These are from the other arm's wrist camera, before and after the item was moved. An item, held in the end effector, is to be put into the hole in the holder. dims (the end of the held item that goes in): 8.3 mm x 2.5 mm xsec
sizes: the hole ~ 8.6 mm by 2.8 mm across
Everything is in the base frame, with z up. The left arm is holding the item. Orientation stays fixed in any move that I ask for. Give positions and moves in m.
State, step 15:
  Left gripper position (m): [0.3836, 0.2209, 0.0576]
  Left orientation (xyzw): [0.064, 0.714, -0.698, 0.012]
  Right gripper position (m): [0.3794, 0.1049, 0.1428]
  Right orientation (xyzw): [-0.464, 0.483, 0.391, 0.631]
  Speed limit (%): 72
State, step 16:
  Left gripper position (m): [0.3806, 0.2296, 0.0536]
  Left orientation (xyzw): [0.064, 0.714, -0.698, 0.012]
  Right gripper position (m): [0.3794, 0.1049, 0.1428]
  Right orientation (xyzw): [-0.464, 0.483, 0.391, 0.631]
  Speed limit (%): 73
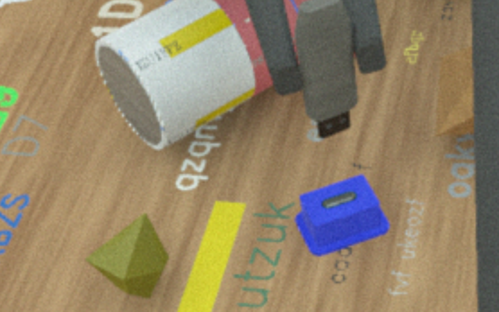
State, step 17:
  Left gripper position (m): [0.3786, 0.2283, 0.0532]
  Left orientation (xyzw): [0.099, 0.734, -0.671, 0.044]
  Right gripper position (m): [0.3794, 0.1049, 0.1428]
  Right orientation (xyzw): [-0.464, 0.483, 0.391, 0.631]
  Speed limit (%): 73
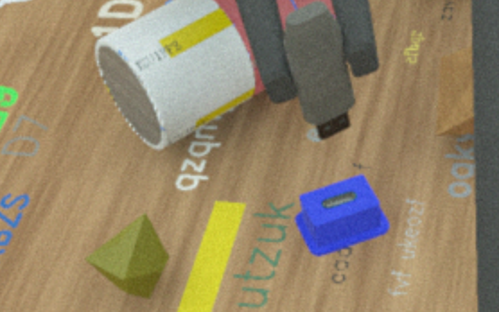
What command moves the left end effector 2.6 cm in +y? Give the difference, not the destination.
[0.0000, 0.0260, 0.0000]
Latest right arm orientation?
[-0.464, 0.483, 0.391, 0.631]
